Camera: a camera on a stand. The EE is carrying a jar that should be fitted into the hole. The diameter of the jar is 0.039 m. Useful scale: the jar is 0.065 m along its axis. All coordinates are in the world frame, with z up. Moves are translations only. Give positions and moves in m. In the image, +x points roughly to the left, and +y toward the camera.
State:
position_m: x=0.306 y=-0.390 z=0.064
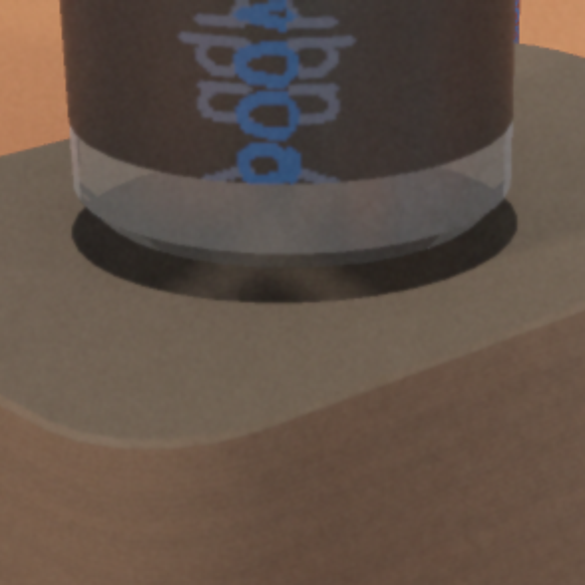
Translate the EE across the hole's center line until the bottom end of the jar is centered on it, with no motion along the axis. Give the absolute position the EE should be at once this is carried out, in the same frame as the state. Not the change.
x=0.306 y=-0.390 z=0.064
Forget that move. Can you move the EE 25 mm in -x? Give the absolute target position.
x=0.281 y=-0.390 z=0.064
